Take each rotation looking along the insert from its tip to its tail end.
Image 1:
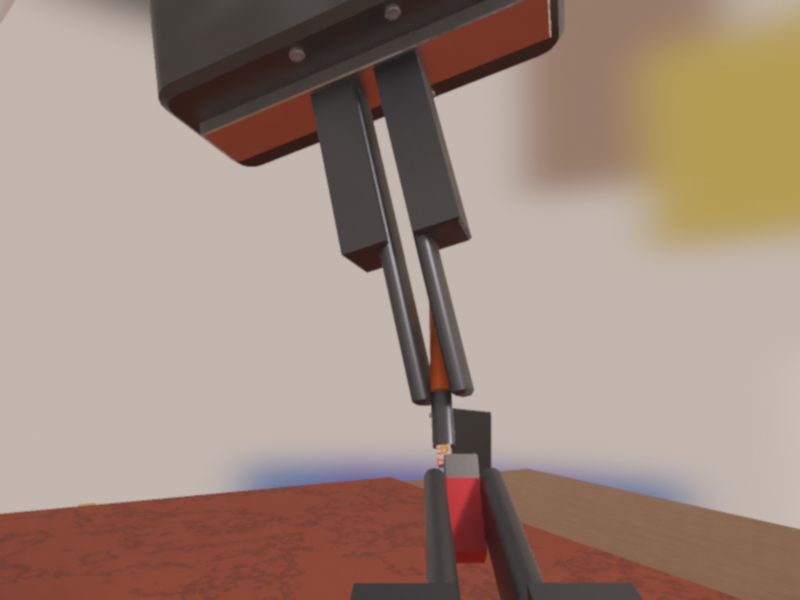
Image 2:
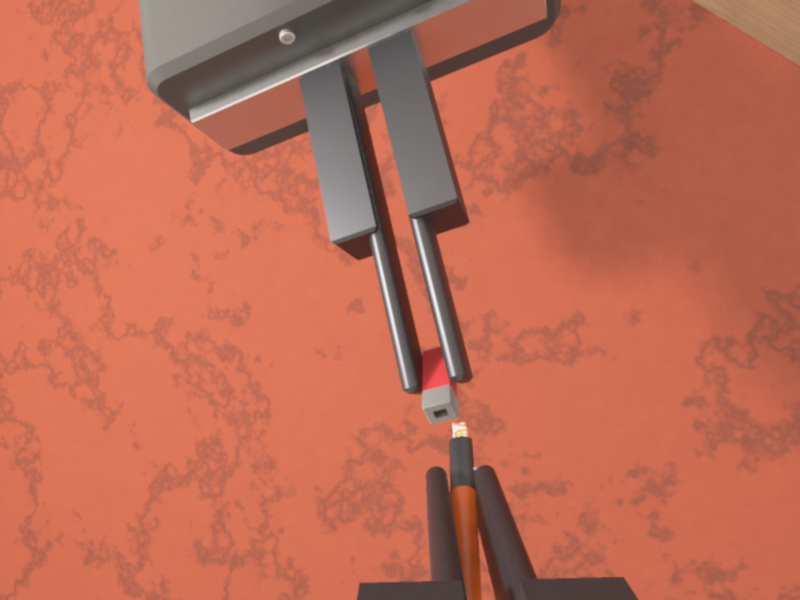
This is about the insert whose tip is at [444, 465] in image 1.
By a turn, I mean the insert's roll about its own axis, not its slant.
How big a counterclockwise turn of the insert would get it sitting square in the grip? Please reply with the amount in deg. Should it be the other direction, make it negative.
9
